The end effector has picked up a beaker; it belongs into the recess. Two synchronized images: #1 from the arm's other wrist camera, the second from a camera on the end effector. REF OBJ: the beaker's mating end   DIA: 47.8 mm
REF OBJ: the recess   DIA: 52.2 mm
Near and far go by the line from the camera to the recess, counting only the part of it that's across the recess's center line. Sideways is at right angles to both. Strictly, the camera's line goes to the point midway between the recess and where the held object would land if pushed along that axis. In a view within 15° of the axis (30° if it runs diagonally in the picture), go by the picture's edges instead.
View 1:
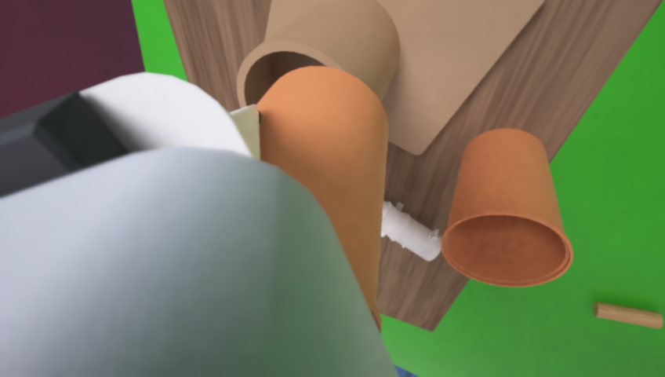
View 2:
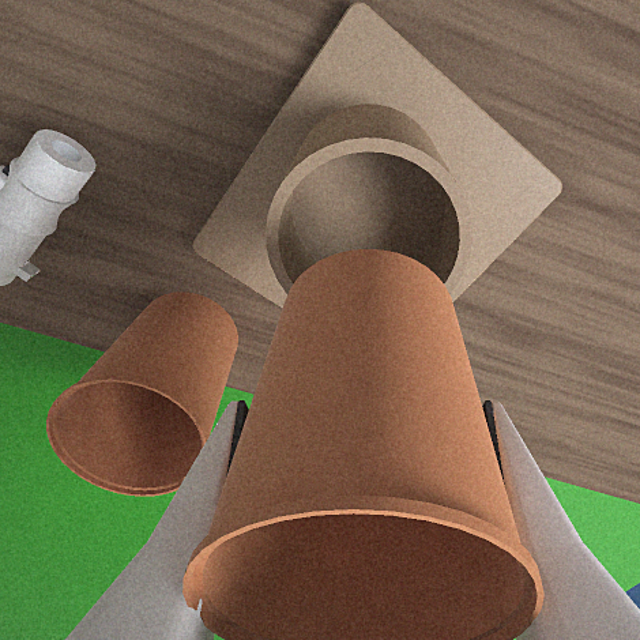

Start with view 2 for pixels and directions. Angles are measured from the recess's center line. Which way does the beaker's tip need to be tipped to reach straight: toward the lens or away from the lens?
Away from the lens, by 8°.
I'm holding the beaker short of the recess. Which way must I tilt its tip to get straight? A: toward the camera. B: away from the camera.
B
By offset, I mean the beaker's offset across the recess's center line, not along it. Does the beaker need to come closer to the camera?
Yes.
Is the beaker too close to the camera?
No.
